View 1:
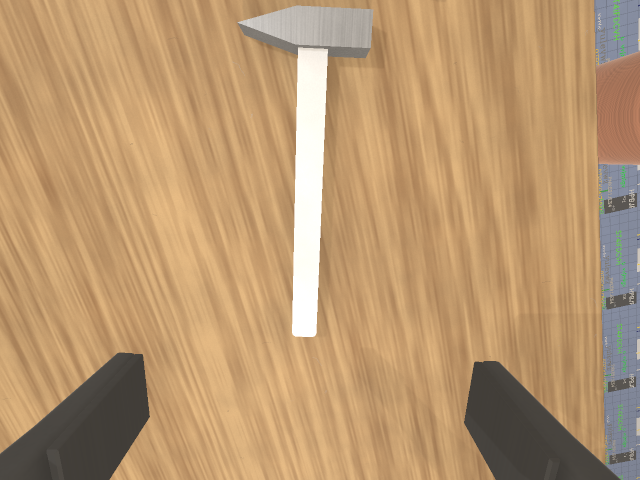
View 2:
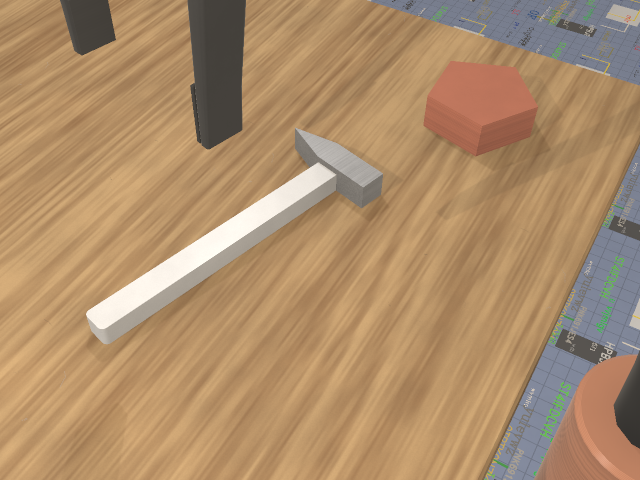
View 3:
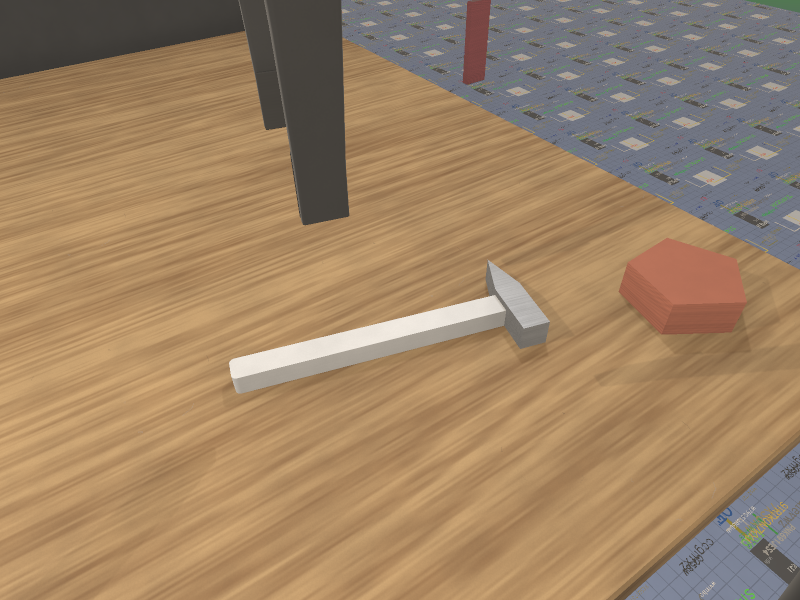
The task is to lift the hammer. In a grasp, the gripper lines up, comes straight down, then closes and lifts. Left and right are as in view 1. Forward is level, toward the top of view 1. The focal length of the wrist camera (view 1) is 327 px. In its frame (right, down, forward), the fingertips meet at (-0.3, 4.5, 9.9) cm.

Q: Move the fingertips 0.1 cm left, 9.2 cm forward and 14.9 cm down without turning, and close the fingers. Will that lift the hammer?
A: Yes

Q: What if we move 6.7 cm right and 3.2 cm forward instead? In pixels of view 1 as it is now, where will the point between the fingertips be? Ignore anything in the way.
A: (546, 289)

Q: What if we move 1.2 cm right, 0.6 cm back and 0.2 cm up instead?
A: (348, 410)

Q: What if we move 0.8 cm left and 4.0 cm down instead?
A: (292, 324)

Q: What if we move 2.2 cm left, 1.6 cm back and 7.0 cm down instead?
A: (270, 323)
